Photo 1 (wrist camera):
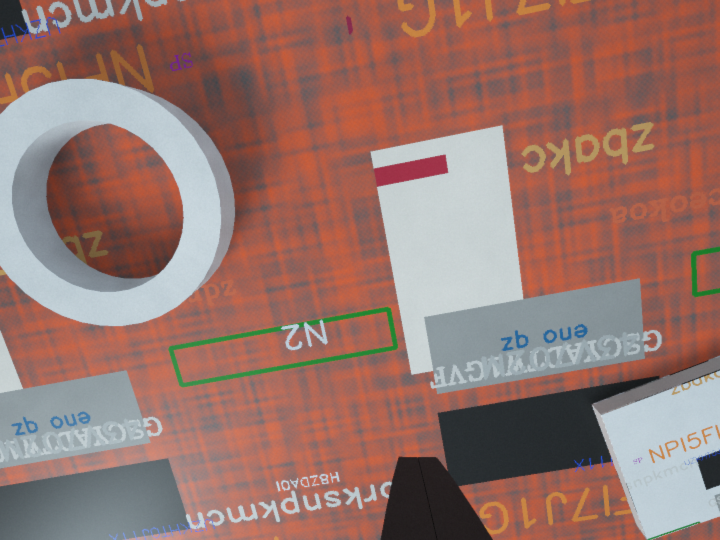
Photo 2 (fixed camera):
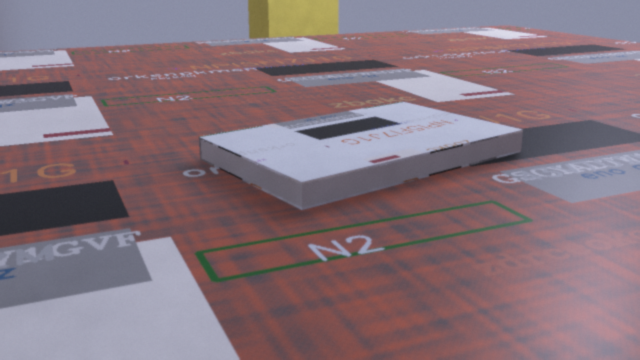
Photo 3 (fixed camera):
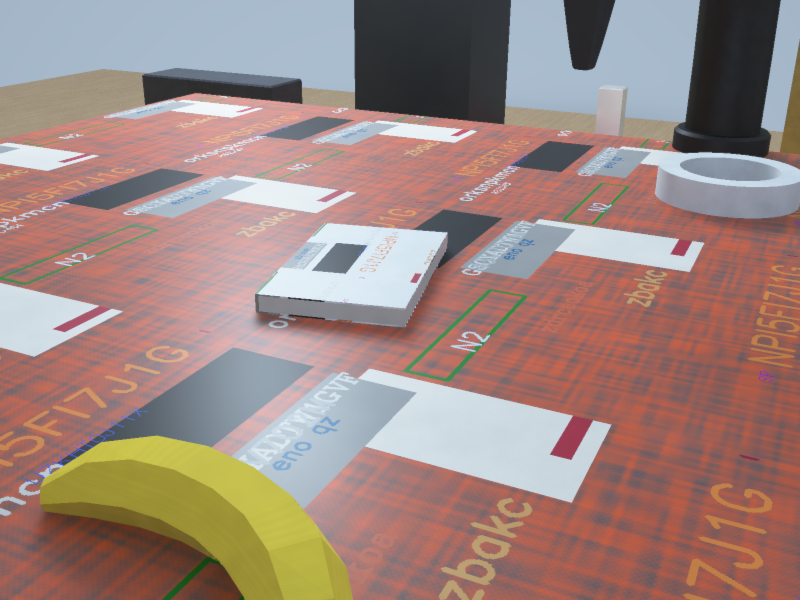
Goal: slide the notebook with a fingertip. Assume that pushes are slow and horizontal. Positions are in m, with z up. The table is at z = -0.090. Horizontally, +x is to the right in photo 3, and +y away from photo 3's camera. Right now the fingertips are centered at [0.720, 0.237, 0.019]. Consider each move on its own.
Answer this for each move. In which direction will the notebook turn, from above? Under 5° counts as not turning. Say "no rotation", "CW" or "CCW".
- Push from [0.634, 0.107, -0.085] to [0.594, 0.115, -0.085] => no rotation
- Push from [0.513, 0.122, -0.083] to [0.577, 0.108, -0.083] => CCW
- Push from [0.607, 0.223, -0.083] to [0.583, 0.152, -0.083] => no rotation
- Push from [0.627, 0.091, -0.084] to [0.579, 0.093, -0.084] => CW
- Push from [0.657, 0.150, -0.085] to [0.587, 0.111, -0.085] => CW
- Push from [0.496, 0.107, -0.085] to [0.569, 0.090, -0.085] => CCW
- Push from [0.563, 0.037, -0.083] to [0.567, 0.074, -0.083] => no rotation
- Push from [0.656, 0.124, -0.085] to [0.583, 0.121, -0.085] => no rotation
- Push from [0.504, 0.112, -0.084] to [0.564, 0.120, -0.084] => no rotation
